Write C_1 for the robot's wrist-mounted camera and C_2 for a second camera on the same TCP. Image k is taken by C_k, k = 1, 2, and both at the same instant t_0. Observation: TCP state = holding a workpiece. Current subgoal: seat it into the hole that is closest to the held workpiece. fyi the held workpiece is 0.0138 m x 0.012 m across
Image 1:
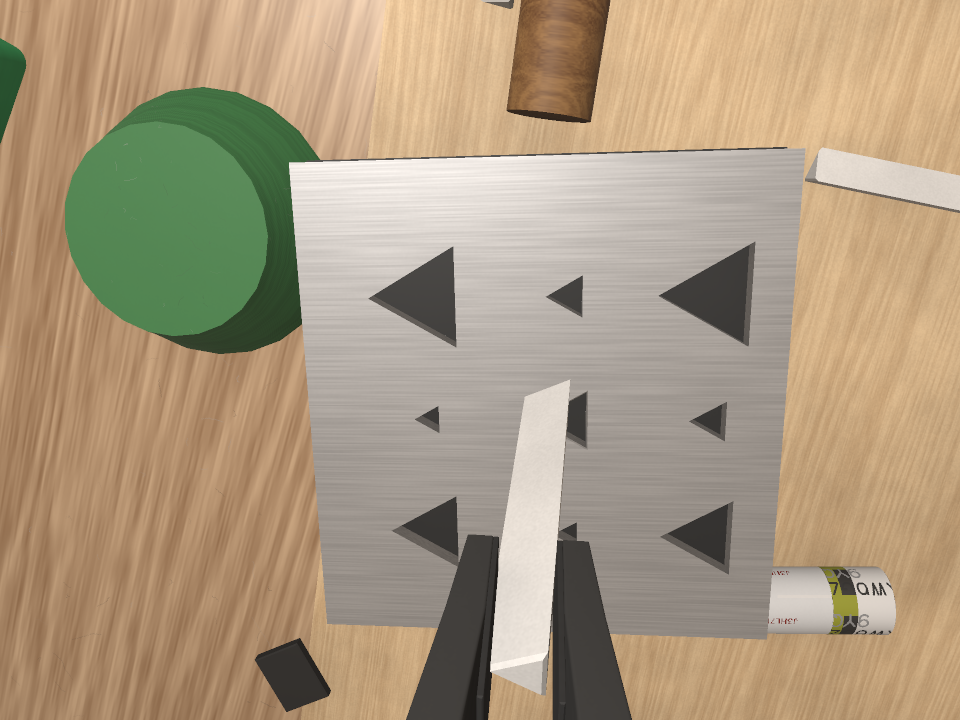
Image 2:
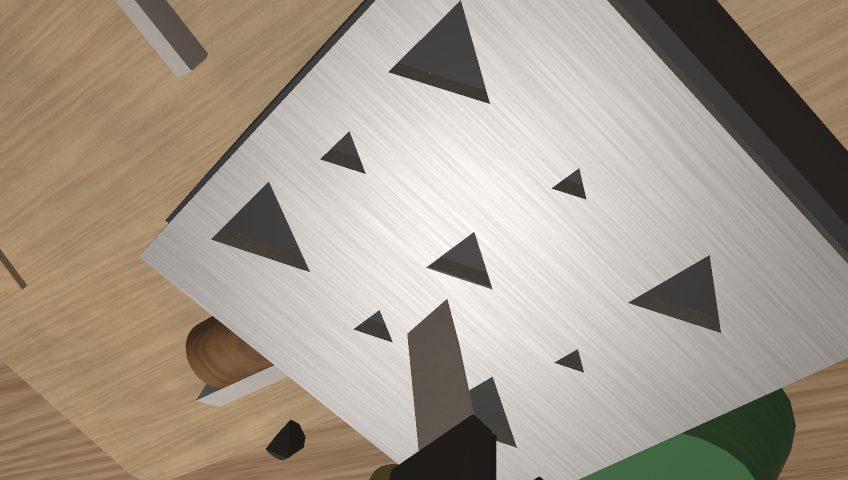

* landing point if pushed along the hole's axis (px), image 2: (448, 294)
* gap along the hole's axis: 12.2 mm
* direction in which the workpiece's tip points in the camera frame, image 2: [-0.07, -0.39, 0.92]
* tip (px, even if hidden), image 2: (437, 324)
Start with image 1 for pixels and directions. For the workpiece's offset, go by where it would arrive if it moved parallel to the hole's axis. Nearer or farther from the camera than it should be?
nearer
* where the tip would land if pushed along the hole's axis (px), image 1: (554, 384)
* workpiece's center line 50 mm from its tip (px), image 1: (539, 538)
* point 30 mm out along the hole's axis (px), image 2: (438, 341)
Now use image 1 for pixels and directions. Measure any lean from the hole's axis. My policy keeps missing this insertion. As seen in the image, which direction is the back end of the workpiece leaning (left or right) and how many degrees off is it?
Left, 5 degrees
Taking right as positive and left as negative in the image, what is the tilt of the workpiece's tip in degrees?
5°
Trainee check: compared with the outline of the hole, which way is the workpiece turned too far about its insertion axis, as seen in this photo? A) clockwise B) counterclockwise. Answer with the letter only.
A
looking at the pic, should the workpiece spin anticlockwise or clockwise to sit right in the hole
anticlockwise
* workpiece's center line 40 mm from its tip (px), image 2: (453, 418)
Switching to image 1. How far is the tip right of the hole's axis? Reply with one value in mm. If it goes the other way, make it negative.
-3.9
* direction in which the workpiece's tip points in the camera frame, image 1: [0.15, -0.57, 0.81]
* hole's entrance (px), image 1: (569, 420)
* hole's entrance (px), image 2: (464, 263)
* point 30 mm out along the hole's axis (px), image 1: (572, 458)
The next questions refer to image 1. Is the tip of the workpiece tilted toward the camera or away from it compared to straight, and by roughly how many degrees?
Toward the camera, 21°
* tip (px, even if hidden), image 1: (554, 397)
